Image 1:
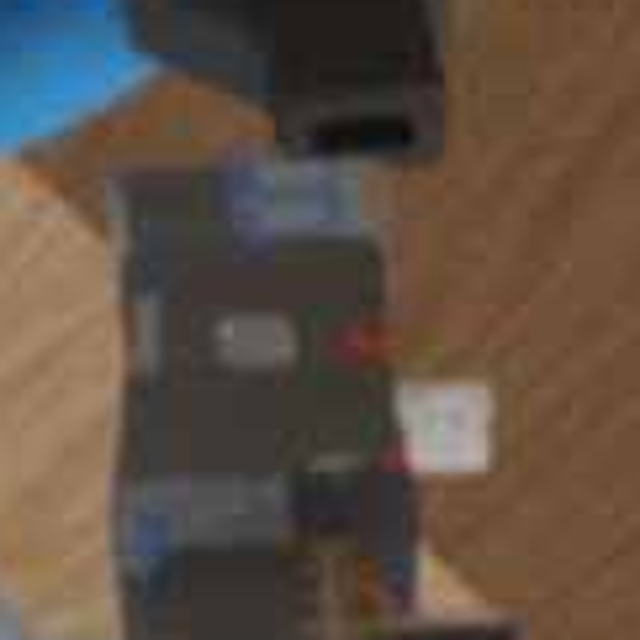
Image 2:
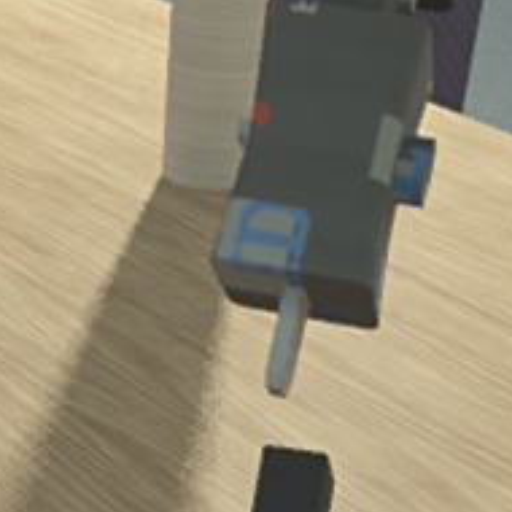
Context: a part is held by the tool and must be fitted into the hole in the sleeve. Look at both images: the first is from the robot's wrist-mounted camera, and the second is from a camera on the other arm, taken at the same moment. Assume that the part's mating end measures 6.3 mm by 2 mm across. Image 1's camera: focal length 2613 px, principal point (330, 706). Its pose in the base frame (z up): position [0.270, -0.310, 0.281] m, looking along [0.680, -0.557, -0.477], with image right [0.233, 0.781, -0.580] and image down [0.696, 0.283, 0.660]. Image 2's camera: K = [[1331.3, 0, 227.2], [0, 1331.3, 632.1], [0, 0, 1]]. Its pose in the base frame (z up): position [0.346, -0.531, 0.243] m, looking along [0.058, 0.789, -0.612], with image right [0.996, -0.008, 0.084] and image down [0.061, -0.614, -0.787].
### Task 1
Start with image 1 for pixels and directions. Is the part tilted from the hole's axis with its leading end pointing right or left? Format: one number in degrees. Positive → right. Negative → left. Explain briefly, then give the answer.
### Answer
Leading end at (246, 156)
30 mm back along its center line: (264, 514)
If it were straight, that would be at (310, 489)
The difference has a component of 50.5 px left
At about 18.03 px/mm, that's 50.5 / 18.03 = 2.8 mm
Its tail end leans asin(2.8 / 30) = 5° that way, so its leading end points right
Answer: +5
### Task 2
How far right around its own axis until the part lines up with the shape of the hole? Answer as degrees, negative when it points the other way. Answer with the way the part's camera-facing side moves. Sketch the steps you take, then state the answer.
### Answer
Across its leading end, its midline runs from (209, 158) to (284, 154)
Matched to the hole, that would run from (209, 158) to (284, 154)
So it's rolled about 0°
Answer: 0
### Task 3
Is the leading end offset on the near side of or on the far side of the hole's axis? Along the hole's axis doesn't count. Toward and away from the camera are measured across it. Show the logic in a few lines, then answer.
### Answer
Image 1: leading end at (246, 156), hole at (363, 134)
Image 2: leading end at (275, 392), hole at (300, 461)
Let g be the gap along the axis, d the offset away from image 1's camera, and s the offset to the right in image 1
s ≈ -7.6 mm
In image 1 it looks -0.4 mm out along the axis: 0.62 g + 0.79 d + 0.03 s = -0.4
In image 2 it looks 6.1 mm out along the axis: 0.97 g - 0.23 s = 6.1
Solving: g = 4.5 mm, d = -3.7 mm
Answer: near side
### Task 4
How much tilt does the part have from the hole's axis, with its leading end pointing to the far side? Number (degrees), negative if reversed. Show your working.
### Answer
If it were straight, the part would be seen about 38° from end-on
It's seen about 41° from end-on
Its tail end leans 41 - 38 = 3° to the far side, so its leading end points to the near side
Answer: -3
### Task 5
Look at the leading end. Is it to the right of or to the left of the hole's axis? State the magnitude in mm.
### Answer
left, 7.6 mm
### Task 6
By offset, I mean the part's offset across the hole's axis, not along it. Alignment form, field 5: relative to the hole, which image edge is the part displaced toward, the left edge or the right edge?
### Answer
Left edge
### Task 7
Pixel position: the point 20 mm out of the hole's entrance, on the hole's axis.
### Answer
(412, 337)
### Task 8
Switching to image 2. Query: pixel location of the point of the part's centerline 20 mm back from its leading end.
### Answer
(320, 190)
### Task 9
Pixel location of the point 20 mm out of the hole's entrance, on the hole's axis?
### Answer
(333, 274)
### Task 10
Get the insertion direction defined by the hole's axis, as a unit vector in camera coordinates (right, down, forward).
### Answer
[-0.17, 0.98, -0.10]
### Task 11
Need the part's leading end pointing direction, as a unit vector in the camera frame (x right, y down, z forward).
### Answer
[-0.22, 0.98, 0.00]
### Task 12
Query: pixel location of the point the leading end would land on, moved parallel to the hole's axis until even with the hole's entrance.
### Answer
(267, 436)
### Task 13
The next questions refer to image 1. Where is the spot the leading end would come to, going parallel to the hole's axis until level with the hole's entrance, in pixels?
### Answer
(238, 113)
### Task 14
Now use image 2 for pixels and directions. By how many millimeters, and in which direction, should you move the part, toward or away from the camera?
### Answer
7.6 mm away from the camera
